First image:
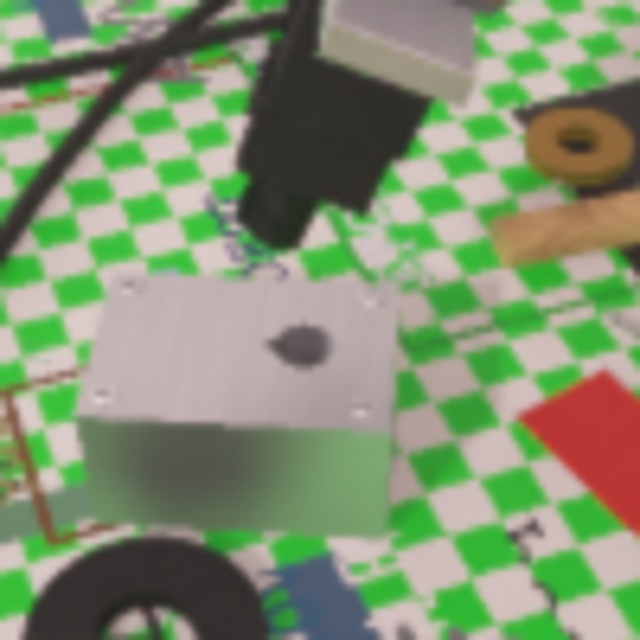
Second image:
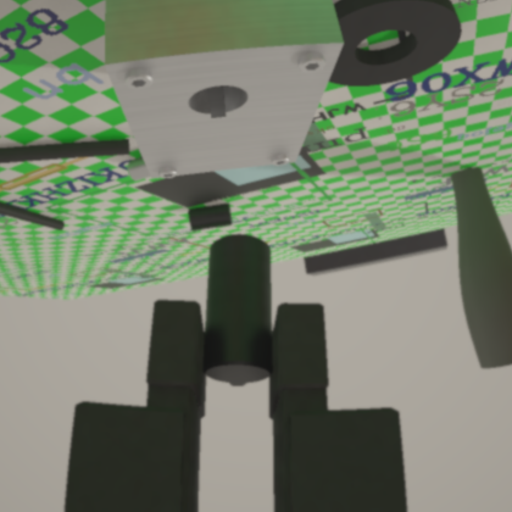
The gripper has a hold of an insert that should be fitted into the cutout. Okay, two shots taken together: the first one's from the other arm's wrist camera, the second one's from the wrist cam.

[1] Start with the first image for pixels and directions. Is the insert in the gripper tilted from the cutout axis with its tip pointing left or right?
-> left
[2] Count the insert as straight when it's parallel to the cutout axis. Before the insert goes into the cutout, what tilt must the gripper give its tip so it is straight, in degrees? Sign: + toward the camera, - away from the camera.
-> -6.7°
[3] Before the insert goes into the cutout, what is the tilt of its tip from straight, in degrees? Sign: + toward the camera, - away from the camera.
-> +6.7°
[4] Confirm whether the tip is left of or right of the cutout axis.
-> left
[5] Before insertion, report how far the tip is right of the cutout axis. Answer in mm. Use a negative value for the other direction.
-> -5.6
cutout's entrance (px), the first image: (304, 345)
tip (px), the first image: (272, 233)
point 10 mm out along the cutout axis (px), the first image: (303, 311)
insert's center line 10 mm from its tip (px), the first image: (289, 192)
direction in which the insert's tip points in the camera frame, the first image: [-0.36, 0.73, 0.58]
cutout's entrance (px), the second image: (218, 100)
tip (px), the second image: (240, 249)
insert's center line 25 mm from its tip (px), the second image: (237, 364)
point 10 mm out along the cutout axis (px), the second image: (223, 142)
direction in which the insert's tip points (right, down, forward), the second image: [0.00, -0.82, 0.58]
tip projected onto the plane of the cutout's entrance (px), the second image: (222, 111)
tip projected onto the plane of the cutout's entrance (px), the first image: (278, 347)
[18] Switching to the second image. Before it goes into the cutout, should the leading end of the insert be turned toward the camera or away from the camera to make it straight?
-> toward
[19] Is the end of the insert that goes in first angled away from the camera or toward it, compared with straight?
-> away
